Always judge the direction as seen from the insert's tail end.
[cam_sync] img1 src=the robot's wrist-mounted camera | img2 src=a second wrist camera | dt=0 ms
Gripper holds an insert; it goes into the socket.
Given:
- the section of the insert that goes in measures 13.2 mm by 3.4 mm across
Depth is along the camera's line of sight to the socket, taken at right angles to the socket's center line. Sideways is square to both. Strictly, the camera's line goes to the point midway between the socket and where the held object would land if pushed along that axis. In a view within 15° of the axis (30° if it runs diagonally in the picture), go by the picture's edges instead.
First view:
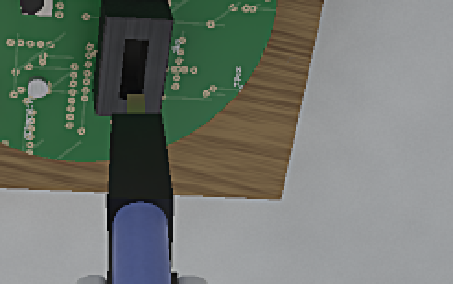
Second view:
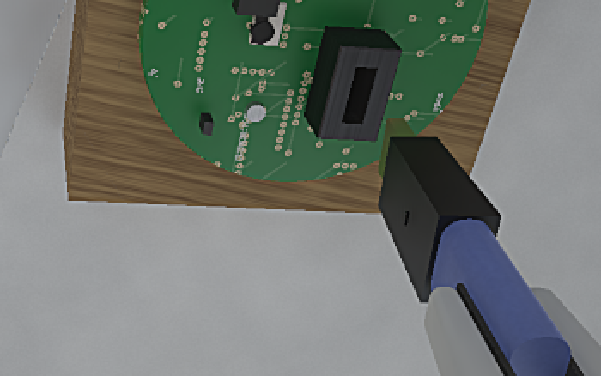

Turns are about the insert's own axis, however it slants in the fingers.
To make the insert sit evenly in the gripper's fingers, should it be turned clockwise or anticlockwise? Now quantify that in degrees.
0°
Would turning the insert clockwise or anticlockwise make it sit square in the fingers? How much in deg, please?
0°
